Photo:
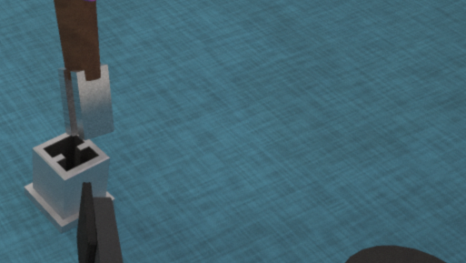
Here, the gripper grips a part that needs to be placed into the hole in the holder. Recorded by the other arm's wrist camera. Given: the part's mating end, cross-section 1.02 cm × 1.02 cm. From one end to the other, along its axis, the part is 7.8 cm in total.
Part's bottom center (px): (90, 133)
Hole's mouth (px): (70, 151)
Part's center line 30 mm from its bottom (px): (77, 28)
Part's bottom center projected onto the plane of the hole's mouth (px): (88, 149)
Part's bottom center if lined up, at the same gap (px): (71, 135)
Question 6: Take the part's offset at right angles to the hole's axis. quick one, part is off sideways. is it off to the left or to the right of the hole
to the right
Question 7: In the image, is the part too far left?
No
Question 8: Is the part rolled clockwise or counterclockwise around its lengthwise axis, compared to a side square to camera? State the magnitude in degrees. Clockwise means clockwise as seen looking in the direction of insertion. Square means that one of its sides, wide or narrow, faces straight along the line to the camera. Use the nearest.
Counterclockwise, 31.3°
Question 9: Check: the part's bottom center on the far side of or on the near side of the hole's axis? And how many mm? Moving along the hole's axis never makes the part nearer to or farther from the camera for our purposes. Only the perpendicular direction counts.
Far side, 1.4 mm
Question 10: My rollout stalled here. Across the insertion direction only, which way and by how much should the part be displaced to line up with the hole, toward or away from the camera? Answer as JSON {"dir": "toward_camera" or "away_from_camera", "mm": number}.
{"dir": "toward_camera", "mm": 1.4}
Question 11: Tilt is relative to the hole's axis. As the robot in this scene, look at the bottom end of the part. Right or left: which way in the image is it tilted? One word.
right
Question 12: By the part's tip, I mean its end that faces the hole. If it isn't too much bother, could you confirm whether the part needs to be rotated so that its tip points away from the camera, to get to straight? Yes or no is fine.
Yes
